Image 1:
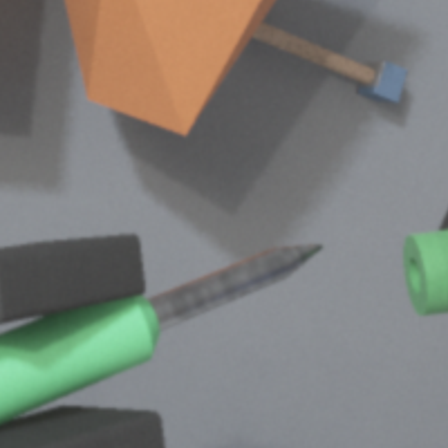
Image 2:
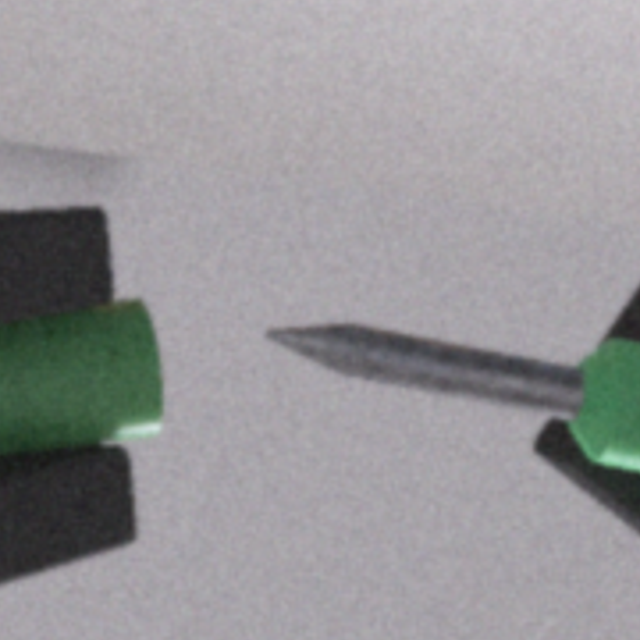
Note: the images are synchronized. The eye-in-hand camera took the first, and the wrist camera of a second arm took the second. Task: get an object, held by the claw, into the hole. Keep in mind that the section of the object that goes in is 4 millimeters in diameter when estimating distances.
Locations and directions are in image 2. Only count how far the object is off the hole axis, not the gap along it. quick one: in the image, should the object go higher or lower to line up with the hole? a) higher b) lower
b
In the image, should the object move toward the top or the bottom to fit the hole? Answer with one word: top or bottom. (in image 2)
bottom
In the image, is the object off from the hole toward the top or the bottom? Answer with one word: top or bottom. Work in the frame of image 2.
top
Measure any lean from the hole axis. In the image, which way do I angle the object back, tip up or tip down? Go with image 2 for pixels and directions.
Tip down
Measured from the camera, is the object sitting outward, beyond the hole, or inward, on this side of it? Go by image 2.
Outward
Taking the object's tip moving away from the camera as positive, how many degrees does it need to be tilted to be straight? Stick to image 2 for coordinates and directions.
-11°
